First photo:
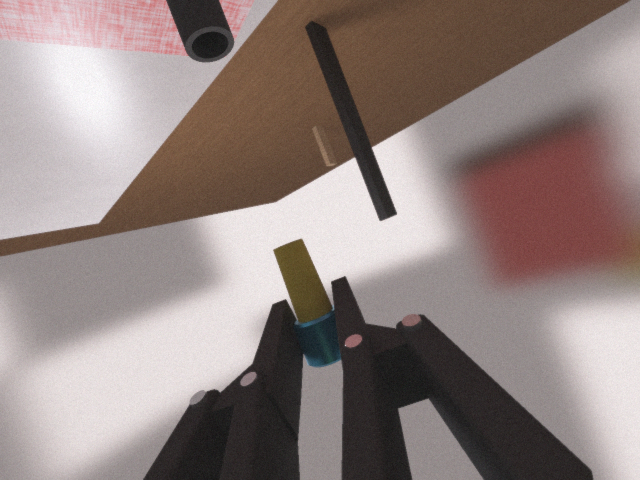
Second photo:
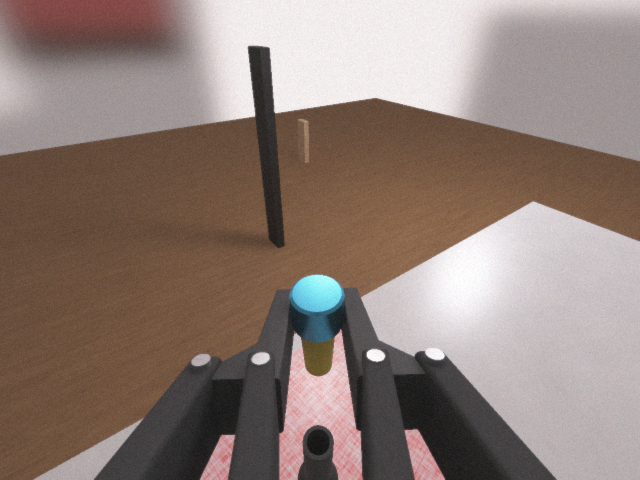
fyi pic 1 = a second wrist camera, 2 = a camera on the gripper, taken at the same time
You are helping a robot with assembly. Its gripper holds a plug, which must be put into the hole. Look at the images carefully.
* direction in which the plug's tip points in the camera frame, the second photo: [0.01, 0.79, 0.61]
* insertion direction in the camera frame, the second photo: [0.00, 0.81, 0.58]
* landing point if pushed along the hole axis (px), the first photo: [210, 45]

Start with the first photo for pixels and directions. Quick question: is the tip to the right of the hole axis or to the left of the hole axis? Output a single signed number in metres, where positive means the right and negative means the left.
+0.0001
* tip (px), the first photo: [287, 244]
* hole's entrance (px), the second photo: [318, 441]
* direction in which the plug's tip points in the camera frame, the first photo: [-0.37, -0.93, 0.03]
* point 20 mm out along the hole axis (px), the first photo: [229, 95]
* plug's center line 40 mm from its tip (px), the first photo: [326, 342]
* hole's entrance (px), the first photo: [210, 45]
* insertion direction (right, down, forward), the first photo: [-0.36, -0.93, -0.01]
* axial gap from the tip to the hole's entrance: 0.0810 m
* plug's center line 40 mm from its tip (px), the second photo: [317, 302]
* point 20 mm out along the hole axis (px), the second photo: [318, 426]
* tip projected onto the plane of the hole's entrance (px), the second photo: [318, 441]
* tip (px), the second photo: [318, 363]

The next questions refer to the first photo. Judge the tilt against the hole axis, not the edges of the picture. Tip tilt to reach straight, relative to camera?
2° toward the camera.

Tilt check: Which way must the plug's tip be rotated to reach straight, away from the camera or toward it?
The tip must be rotated 2° toward the camera.

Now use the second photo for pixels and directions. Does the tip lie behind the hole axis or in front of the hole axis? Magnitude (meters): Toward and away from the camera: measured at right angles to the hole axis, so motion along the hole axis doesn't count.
0.0000 m

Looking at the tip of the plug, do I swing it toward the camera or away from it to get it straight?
Toward

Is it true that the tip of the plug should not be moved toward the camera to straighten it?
No
